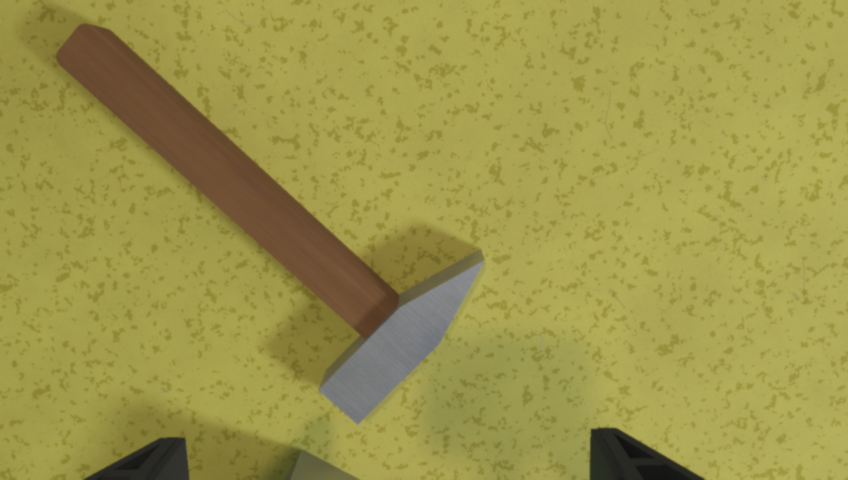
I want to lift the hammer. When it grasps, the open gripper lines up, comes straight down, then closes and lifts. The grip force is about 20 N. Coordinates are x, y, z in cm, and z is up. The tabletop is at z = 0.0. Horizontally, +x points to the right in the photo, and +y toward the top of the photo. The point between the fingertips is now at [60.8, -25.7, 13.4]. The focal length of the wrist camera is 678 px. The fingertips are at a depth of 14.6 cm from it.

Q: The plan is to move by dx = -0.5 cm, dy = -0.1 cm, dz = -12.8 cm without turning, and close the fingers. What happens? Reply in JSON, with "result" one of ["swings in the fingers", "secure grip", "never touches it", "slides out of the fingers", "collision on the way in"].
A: {"result": "secure grip"}

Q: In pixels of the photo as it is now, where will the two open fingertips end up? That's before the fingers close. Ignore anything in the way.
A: [287, 306] and [502, 300]

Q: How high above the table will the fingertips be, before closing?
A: 0.7 cm

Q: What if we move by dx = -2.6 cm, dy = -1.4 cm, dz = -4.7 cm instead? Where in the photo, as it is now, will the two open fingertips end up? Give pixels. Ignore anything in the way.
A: [157, 430] and [456, 423]

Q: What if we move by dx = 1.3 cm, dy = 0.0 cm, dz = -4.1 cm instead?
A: [288, 394] and [602, 387]

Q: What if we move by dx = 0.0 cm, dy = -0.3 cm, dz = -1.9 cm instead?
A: [217, 443] and [569, 435]

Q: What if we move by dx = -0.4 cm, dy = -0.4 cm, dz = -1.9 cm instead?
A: [199, 445] and [551, 437]

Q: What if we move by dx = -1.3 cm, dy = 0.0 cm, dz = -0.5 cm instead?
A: [141, 459] and [526, 451]
